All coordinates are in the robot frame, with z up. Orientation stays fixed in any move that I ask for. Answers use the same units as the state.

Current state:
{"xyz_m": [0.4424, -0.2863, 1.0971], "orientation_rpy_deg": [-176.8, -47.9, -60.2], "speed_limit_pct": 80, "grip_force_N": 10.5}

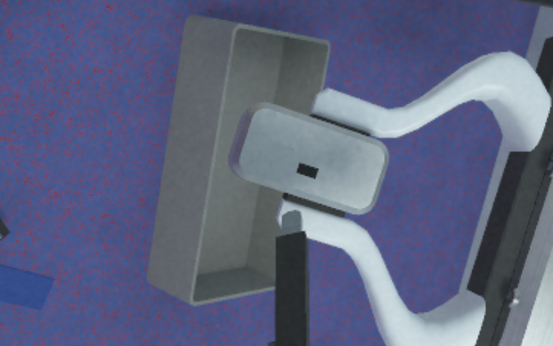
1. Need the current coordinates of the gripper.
[0.4424, -0.2863, 1.0971]
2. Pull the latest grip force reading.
10.5 N
